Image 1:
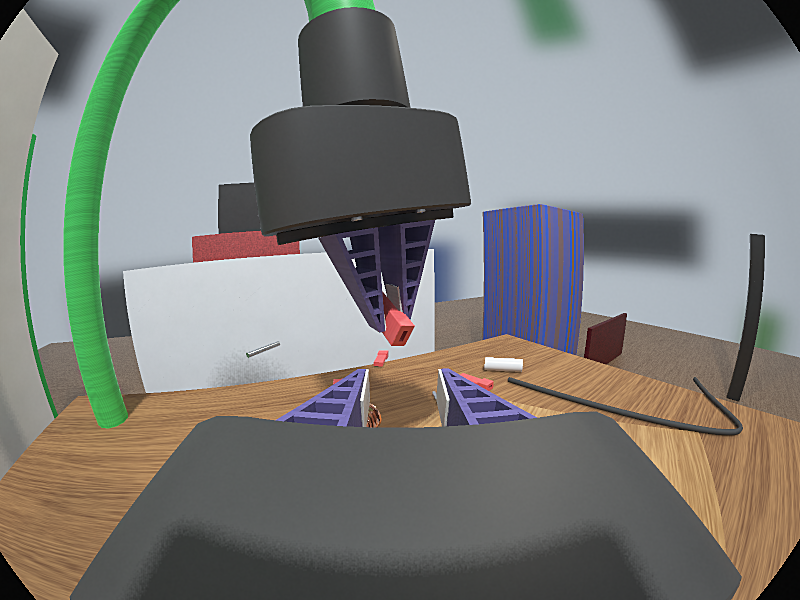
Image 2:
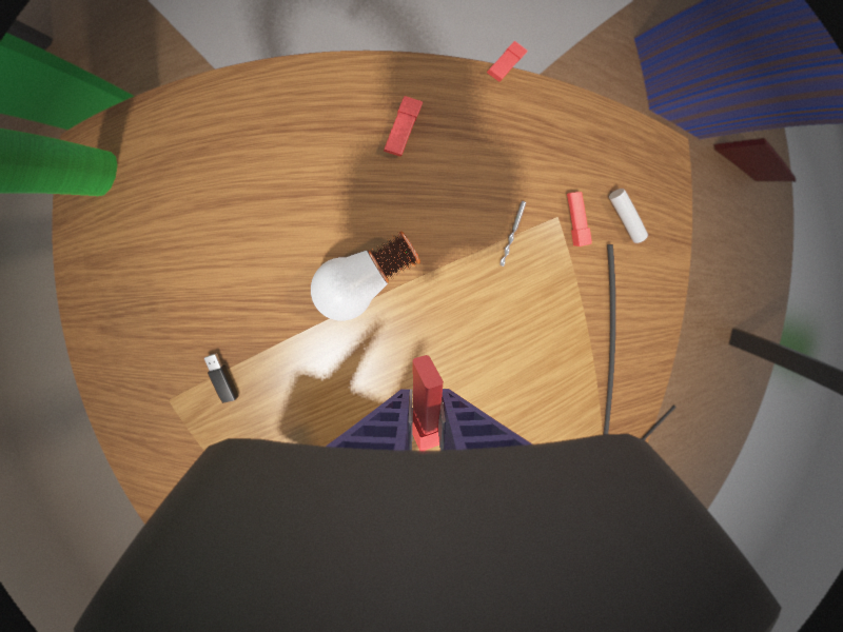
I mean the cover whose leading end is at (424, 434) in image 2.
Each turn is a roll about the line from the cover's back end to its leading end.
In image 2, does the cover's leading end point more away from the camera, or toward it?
Away
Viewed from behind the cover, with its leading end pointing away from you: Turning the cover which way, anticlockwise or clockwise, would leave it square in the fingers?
Clockwise
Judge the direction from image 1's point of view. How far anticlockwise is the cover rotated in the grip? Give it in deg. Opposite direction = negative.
-21
